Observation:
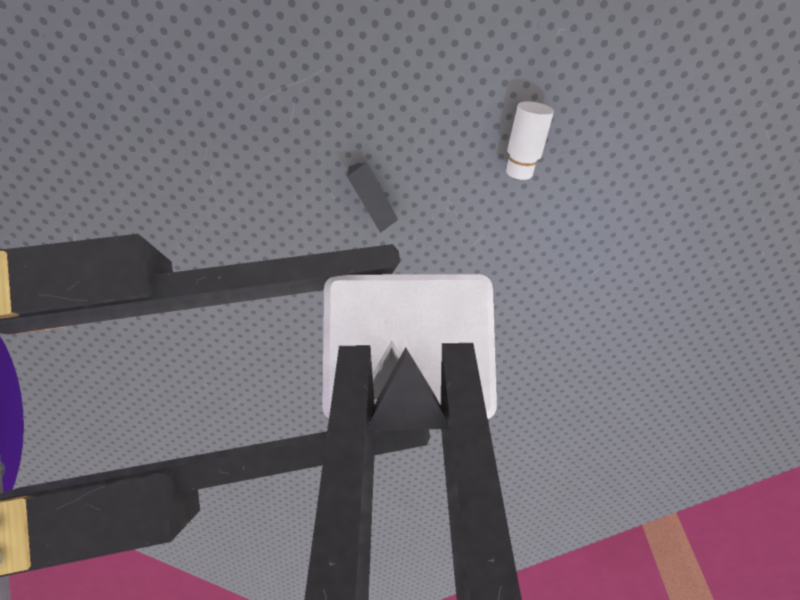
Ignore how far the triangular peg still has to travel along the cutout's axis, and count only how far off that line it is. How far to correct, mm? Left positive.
4.1 mm
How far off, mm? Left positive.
-4.1 mm
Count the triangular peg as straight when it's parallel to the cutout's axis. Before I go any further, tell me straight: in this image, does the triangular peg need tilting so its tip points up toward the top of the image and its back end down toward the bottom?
No
